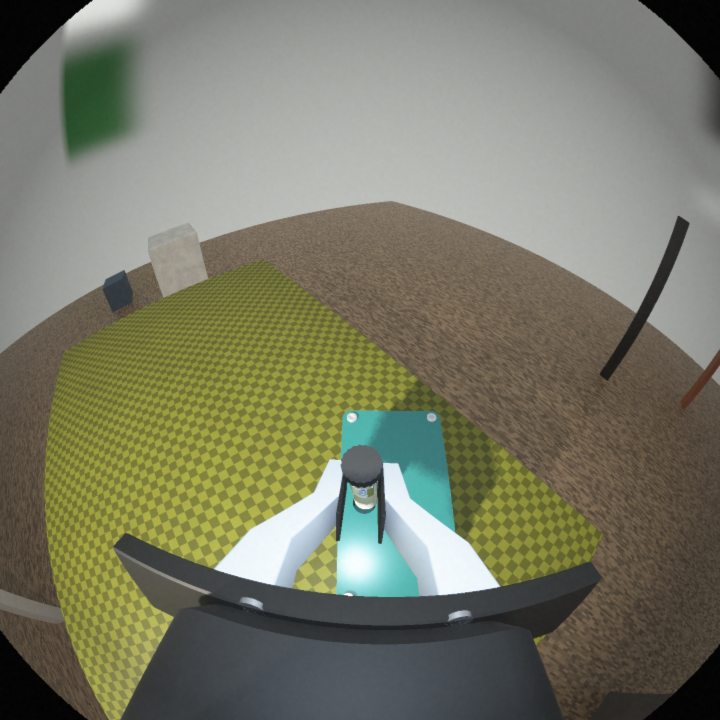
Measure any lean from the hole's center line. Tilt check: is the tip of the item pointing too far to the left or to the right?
right
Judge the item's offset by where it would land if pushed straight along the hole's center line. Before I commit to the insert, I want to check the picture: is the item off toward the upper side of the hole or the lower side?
It's off toward the lower side in the picture.
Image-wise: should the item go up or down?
Up
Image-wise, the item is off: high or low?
Low
